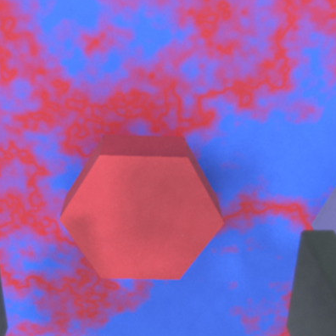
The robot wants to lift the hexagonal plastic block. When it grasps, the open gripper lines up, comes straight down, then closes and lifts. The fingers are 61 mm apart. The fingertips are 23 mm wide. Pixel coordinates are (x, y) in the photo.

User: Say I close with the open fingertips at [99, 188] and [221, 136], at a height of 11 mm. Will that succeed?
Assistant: No
